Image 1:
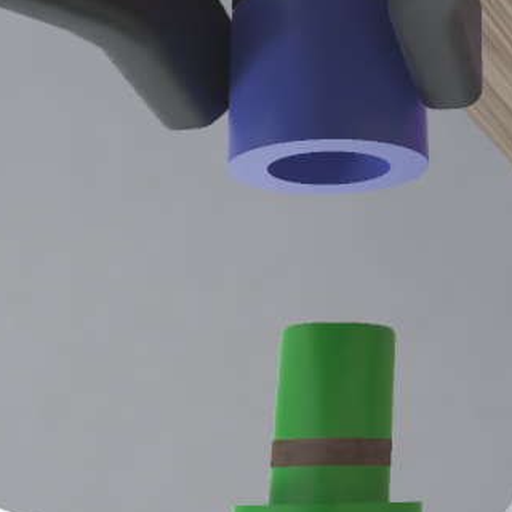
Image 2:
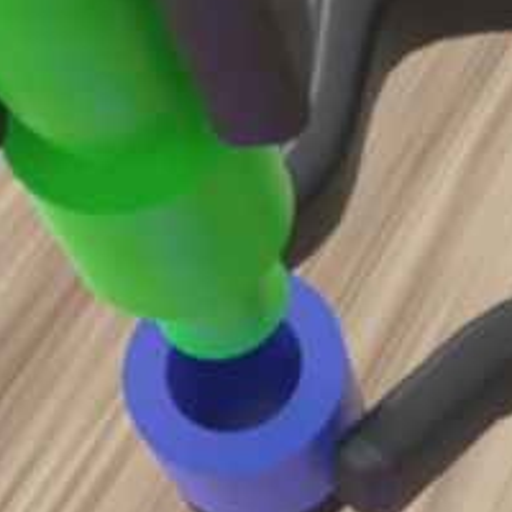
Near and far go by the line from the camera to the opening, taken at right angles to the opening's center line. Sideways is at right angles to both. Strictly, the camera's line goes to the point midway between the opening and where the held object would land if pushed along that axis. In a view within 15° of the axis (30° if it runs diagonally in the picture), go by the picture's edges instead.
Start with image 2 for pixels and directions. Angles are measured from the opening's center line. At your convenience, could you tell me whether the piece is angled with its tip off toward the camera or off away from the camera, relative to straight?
Toward
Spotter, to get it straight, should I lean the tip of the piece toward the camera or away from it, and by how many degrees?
Away from the camera, 3.2°
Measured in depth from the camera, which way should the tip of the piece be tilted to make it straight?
Away from the camera
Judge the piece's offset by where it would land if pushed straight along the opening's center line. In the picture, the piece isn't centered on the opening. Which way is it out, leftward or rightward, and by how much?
Rightward, 1.7 mm
